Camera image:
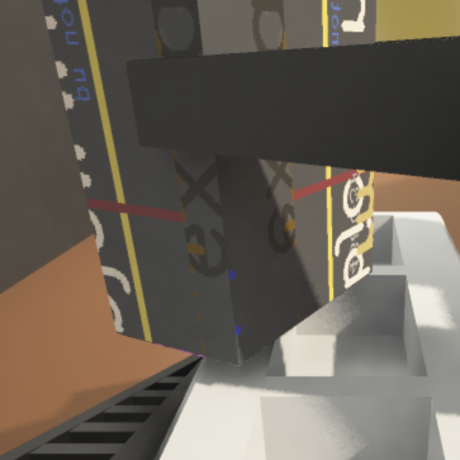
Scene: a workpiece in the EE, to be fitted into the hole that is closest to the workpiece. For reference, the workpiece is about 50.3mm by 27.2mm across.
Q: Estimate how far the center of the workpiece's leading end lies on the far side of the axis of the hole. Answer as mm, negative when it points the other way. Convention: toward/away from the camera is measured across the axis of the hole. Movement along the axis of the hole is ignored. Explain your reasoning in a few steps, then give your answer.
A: Leading end at (259, 301), hole at (348, 316)
Gap along the axis ≈ 4.6 mm
Pushed straight in, it lands at (261, 322)
Its miss has a component of 2.3 px toward the camera
Scale that way ≈ 1.94 px/mm
Offset = 2.3 / 1.94 = 1.2 mm
So: -1.2

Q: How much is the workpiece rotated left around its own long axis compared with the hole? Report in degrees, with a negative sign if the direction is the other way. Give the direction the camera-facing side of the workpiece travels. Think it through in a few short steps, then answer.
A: Across its leading end, its midline runs from (209, 290) to (314, 312)
Matched to the hole, that would run from (196, 301) to (322, 301)
So it's rolled about 27° left
So: 27

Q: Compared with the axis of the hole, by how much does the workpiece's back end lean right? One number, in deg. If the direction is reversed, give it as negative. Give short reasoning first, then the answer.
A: Leading end at (259, 301)
50 mm back along its center line: (234, 14)
If it were straight, that would be at (234, 14)
The difference has a component of 0.0 px left
At about 6.23 px/mm, that's 0.0 / 6.23 = 0.0 mm
Its back end leans asin(0.0 / 50) = 0° that way
So: 0

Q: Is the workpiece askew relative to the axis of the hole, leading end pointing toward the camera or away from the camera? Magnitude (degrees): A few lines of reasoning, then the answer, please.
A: If it were straight, the workpiece would be seen about 68° from end-on
It's seen about 68° from end-on
Its back end leans 68 - 68 = 0°
So: 0 degrees

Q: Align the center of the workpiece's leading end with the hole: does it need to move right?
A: yes

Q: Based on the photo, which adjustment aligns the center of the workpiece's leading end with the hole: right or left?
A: right

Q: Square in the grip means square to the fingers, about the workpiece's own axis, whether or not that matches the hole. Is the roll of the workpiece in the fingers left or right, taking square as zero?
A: left

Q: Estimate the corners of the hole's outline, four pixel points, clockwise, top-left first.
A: (292, 274), (406, 274), (427, 376), (265, 376)

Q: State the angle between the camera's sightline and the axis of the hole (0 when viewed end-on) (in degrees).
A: 66
